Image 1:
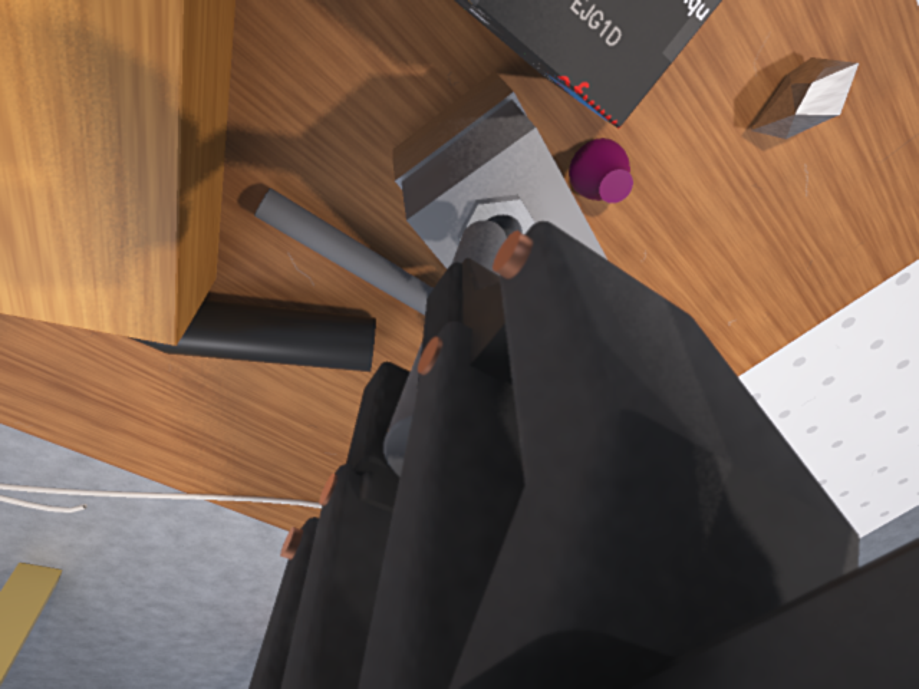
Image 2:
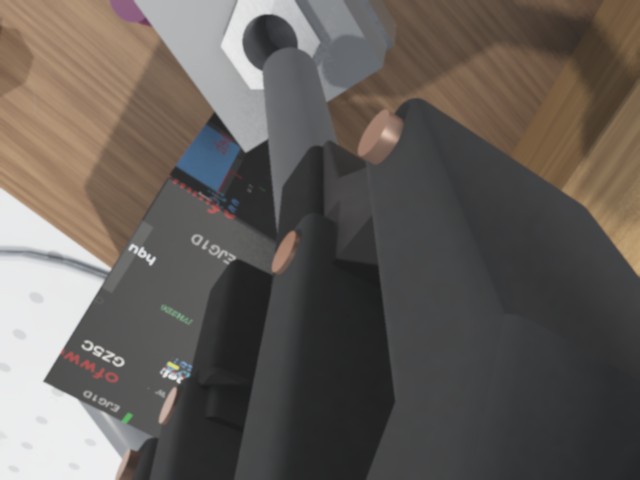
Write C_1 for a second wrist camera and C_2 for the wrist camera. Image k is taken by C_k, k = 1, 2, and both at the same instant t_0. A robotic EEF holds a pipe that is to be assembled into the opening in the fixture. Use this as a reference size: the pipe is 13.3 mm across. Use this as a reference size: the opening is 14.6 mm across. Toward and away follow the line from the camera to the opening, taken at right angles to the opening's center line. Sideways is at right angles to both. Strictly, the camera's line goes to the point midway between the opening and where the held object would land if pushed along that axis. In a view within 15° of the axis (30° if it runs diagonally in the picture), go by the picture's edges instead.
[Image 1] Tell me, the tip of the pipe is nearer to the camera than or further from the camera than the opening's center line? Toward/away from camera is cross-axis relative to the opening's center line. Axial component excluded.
Nearer
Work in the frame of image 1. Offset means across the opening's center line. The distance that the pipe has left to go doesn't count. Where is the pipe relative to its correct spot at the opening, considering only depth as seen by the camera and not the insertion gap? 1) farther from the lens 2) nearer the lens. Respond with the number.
2
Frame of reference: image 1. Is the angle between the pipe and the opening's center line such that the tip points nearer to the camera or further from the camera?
Further
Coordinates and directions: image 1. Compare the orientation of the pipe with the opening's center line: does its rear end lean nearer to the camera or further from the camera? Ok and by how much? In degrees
Nearer, 16°
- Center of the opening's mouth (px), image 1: (499,235)
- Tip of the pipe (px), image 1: (484,243)
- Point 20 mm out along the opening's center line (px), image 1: (514,269)
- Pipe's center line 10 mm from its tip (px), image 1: (481,254)
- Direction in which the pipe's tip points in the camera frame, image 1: [0.12, -0.49, 0.86]
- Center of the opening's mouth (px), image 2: (269,44)
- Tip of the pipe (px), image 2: (290,74)
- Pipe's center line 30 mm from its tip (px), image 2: (302,139)
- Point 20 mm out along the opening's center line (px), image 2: (250,62)
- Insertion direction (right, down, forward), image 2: [0.14, -0.50, 0.86]
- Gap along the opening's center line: 11.8 mm
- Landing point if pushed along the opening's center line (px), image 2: (298,63)
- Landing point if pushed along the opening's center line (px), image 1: (477,224)
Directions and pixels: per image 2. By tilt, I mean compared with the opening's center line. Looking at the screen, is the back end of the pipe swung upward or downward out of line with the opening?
downward
